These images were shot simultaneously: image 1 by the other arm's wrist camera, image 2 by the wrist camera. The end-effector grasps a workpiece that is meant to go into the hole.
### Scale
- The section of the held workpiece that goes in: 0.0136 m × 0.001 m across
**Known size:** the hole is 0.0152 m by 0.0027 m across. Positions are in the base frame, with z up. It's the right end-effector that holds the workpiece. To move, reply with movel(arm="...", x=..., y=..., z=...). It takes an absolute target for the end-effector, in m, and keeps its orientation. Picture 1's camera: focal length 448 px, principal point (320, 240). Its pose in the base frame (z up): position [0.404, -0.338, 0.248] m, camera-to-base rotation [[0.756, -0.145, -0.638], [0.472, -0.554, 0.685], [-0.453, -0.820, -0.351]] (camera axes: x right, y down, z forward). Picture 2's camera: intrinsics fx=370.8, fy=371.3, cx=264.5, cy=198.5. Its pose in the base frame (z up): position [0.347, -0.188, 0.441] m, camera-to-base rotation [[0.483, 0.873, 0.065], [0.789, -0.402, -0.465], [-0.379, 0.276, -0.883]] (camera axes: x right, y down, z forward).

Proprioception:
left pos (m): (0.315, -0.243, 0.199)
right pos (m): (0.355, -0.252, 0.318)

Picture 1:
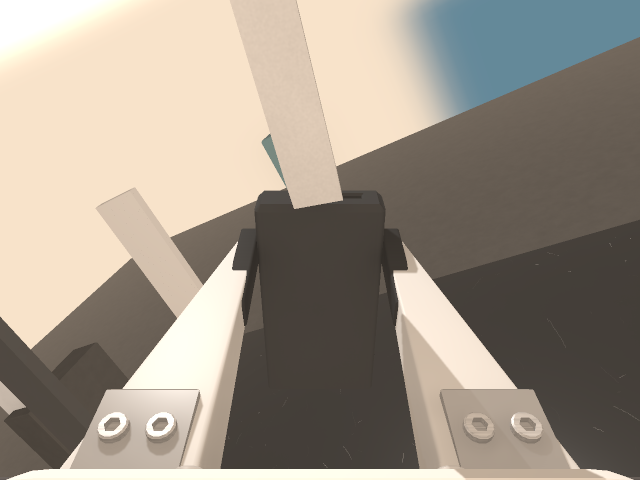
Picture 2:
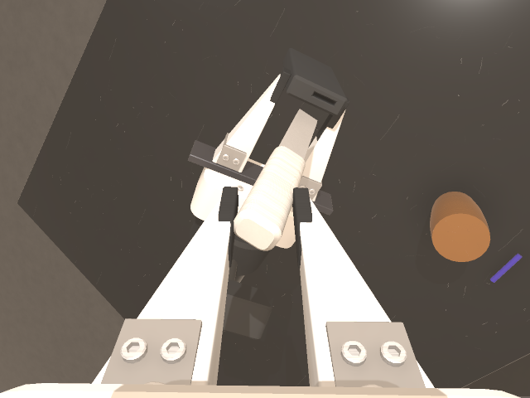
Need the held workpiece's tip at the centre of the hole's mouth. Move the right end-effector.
movel(arm="right", x=0.352, y=-0.240, z=0.314)
